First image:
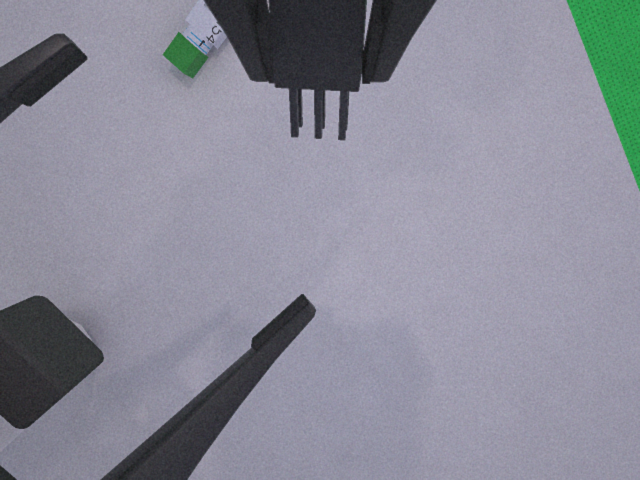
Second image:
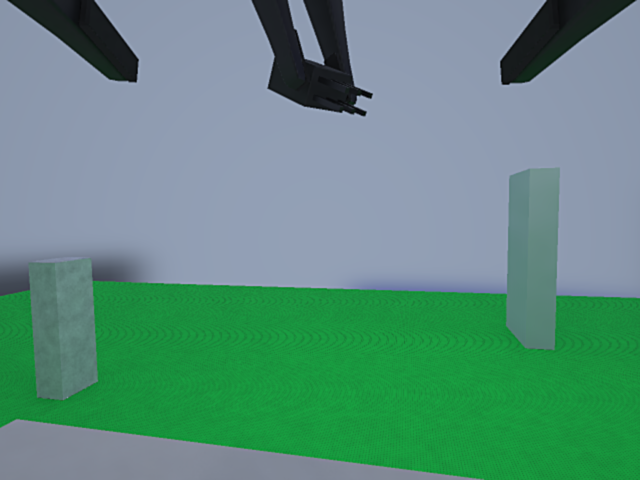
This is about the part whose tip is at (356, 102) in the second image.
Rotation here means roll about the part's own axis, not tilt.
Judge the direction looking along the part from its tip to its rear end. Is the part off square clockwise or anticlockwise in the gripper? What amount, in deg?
anticlockwise, 7 deg
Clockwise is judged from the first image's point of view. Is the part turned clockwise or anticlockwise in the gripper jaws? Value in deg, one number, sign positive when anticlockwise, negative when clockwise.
-7
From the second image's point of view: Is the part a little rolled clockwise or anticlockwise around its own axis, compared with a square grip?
anticlockwise
